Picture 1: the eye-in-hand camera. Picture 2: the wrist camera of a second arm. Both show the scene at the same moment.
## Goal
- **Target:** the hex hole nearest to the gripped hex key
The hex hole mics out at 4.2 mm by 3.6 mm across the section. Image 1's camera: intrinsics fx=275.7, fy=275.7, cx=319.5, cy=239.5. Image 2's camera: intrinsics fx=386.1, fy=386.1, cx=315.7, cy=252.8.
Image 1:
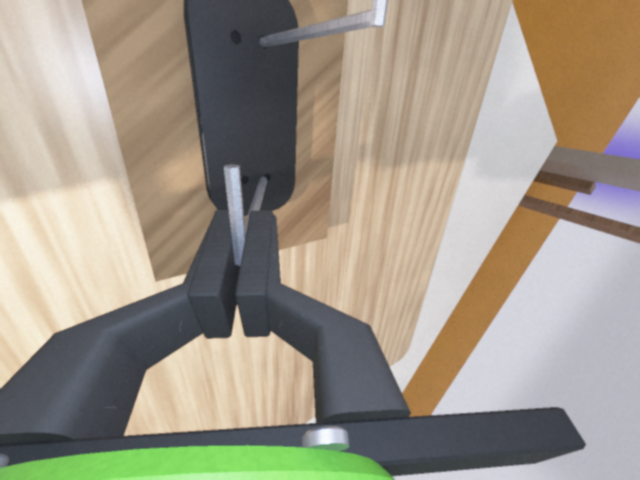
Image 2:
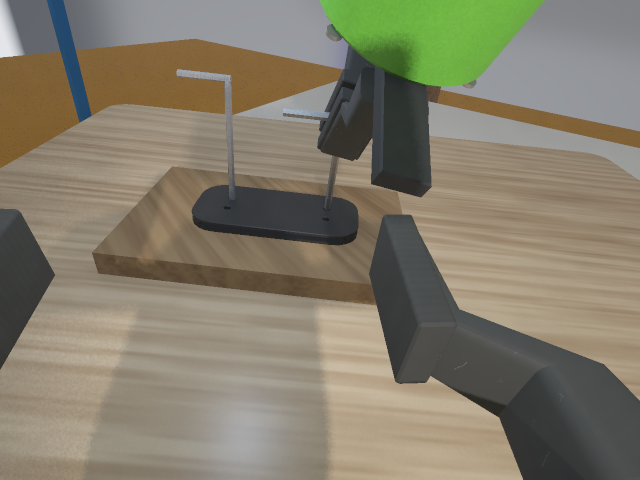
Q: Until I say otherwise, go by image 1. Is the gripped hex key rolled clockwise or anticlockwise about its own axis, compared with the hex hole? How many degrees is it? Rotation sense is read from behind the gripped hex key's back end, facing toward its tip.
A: Can't tell exactly from this view: probably between 20 degrees clockwise and 15 degrees anticlockwise. I'd look again from closer, or from another side.
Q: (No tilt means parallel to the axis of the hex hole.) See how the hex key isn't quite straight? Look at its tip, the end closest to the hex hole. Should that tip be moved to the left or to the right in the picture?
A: Left
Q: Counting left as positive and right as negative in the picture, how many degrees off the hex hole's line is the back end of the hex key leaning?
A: 29°
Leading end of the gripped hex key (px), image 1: (263, 179)
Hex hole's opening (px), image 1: (267, 177)
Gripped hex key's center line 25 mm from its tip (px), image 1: (258, 198)
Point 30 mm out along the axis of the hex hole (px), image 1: (297, 197)
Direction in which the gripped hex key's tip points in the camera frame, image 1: [-0.09, -0.49, 0.87]
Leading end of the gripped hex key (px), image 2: (327, 207)
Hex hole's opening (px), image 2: (326, 208)
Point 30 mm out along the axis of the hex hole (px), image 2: (332, 159)
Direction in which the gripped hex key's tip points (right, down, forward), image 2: [-0.06, 0.43, 0.90]
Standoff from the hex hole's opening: 2 mm
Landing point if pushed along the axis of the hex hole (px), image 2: (326, 211)
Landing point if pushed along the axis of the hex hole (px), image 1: (261, 178)
